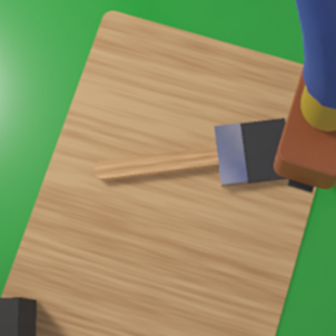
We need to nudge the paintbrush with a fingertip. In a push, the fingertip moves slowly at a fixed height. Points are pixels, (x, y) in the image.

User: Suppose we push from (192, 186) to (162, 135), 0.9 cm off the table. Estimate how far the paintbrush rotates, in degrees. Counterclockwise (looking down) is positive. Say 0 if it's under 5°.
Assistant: -26
